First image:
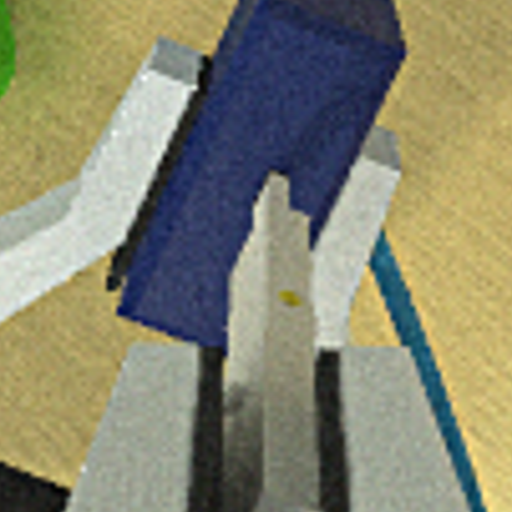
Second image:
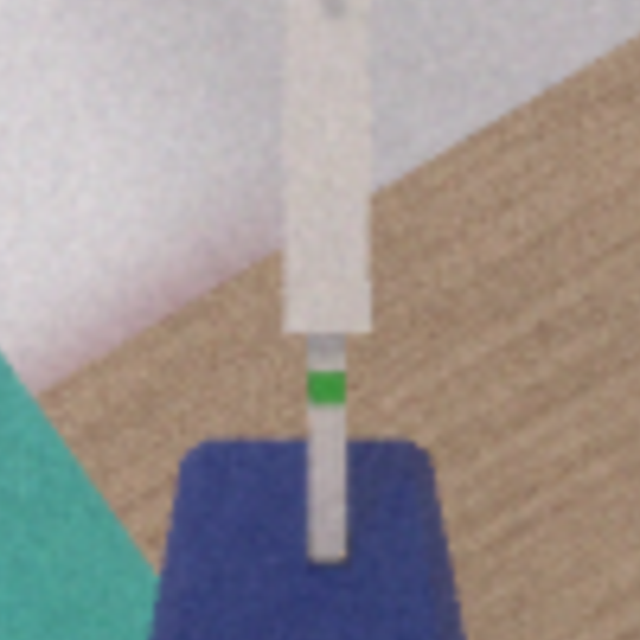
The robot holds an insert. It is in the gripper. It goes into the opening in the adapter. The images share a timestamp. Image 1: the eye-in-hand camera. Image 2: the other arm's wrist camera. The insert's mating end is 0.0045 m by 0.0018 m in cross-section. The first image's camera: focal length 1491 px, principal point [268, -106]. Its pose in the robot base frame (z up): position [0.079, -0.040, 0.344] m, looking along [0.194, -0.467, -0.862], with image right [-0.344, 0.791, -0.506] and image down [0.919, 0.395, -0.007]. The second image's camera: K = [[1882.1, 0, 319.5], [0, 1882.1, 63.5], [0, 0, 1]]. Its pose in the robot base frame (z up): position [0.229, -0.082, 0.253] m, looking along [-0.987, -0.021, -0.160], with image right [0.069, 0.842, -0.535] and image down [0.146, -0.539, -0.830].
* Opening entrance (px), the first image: [270, 192]
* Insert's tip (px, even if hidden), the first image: [270, 191]
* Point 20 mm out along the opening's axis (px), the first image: [269, 284]
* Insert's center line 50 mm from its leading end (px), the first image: [268, 491]
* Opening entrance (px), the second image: [328, 548]
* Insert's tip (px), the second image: [326, 544]
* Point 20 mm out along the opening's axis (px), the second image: [326, 175]
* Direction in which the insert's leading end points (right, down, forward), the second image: [0.00, 0.99, 0.14]
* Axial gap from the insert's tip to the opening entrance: 0.2 mm
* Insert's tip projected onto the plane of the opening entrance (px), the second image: [326, 547]
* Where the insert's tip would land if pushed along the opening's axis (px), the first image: [270, 191]
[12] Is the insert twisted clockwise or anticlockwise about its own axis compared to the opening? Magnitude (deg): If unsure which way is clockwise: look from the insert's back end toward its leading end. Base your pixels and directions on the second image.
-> Can't tell exactly from this view: probably between 22° clockwise and 7° anticlockwise. A closer look or another angle would help.
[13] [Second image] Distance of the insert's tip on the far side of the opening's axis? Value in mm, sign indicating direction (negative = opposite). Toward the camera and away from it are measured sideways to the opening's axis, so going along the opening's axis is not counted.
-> 0.1
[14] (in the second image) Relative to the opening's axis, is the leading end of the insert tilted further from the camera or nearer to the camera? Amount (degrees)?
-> 0°
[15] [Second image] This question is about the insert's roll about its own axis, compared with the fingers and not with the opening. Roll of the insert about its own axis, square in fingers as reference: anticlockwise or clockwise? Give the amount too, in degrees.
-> Unclear from this view: somewhere between 35° clockwise and 7° clockwise. A closer look or another angle would help.
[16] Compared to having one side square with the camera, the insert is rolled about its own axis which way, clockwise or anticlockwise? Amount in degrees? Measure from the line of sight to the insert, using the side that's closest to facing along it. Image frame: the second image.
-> Unclear from this view: somewhere between 7° clockwise and 28° anticlockwise. I'd look again from closer, or from another side.
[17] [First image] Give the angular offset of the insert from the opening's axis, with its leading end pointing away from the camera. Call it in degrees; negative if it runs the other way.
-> 0
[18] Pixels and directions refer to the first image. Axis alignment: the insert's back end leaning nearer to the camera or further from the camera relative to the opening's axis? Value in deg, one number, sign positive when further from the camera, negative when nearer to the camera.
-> 0
